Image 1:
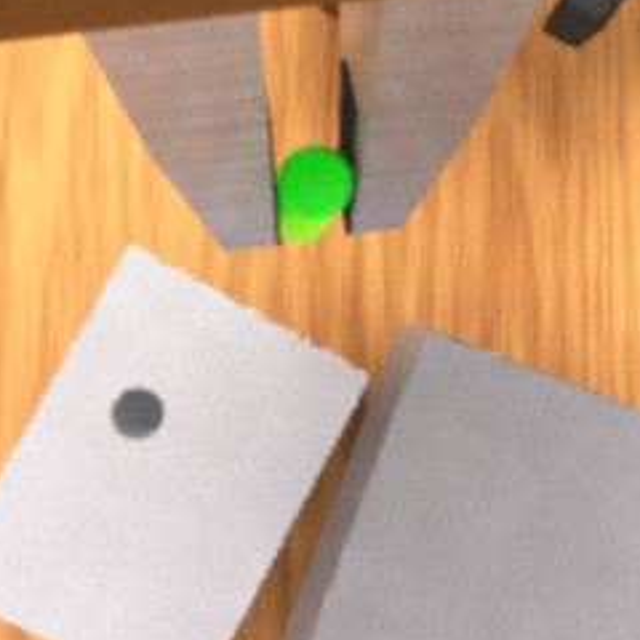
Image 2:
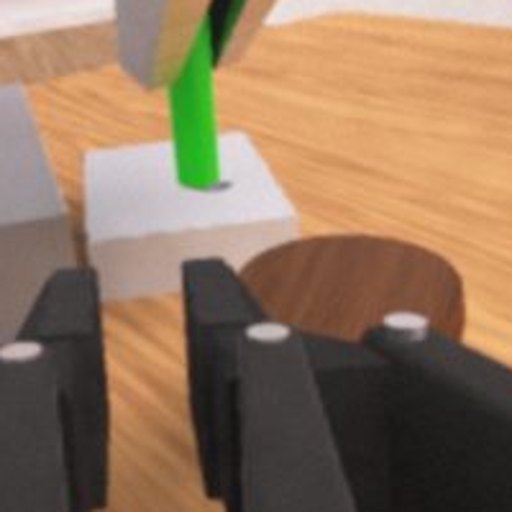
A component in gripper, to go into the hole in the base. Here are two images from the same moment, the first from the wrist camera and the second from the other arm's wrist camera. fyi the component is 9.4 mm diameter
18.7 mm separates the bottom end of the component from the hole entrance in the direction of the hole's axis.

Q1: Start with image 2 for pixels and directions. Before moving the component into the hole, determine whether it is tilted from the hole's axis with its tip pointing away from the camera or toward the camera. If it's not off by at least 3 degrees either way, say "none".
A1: none

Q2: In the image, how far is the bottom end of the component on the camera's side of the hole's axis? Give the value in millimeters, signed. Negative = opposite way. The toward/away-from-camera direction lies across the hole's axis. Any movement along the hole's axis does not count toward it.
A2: 47

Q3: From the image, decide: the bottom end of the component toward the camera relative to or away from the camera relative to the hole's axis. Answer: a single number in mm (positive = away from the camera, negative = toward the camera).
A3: -47

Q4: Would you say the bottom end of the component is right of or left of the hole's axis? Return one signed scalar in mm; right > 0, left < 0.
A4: -4

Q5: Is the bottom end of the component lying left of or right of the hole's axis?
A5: Left

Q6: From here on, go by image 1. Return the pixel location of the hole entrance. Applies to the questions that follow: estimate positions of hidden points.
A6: (137, 414)

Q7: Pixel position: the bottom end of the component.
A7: (299, 215)

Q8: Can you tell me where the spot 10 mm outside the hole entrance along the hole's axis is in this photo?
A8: (130, 421)

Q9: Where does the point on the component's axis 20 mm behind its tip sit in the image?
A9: (305, 202)

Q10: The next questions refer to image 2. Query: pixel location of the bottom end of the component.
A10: (198, 182)

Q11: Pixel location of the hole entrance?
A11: (213, 184)

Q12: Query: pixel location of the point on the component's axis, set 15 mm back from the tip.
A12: (192, 114)

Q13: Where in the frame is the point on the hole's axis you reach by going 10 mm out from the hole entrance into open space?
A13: (210, 150)

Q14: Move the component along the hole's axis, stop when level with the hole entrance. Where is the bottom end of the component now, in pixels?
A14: (205, 259)

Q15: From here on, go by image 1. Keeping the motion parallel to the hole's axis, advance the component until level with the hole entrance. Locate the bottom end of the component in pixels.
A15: (295, 225)

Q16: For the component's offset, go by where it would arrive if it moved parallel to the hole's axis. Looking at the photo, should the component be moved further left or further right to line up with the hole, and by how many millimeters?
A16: Further left, 30 mm

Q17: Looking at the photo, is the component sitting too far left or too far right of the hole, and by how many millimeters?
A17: Too far right, 30 mm
